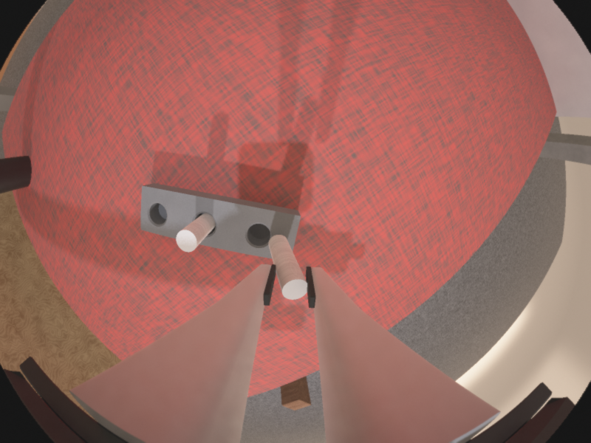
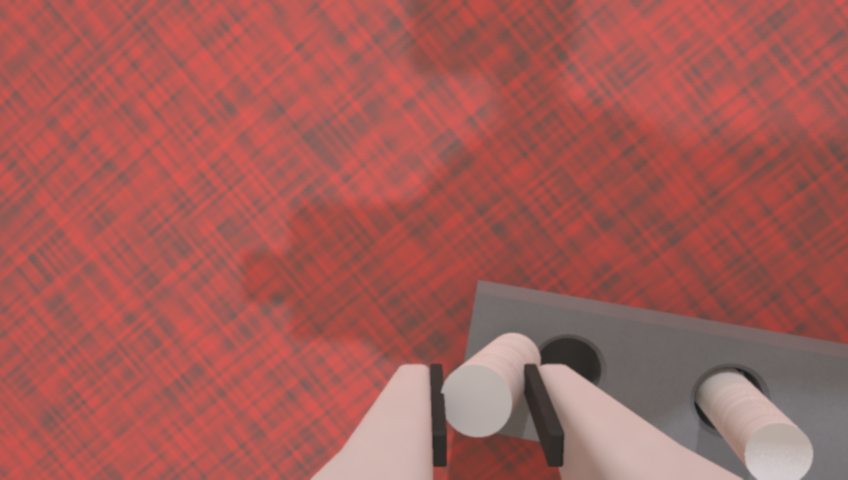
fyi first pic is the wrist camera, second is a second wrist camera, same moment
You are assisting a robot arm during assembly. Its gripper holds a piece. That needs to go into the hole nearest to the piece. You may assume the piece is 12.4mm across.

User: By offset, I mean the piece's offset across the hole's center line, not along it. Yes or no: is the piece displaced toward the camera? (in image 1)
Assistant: No
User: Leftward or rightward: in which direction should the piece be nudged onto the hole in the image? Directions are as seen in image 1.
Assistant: Leftward
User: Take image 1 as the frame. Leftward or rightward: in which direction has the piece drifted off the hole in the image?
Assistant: Rightward
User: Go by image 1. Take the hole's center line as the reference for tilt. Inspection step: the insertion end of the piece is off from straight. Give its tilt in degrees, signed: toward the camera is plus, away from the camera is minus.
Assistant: 6°
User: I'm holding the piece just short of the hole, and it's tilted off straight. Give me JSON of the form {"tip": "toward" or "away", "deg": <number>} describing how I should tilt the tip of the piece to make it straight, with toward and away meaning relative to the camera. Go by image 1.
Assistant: {"tip": "away", "deg": 6}
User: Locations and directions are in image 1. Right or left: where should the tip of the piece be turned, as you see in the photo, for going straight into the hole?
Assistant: right
